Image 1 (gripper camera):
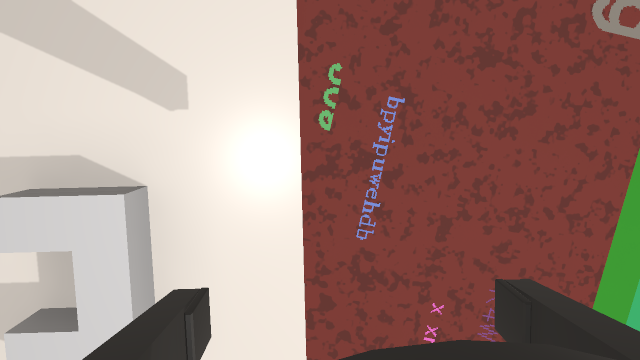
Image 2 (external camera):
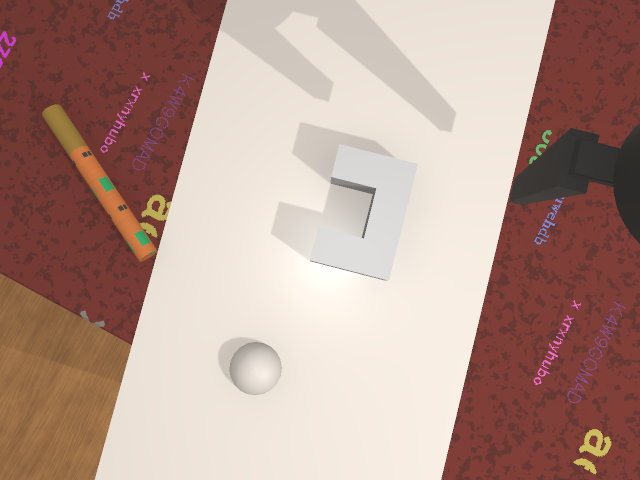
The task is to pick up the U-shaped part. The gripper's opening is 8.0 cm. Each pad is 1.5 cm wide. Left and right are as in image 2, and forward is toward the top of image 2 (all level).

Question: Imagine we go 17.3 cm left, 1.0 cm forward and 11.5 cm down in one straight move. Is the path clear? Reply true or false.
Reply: false
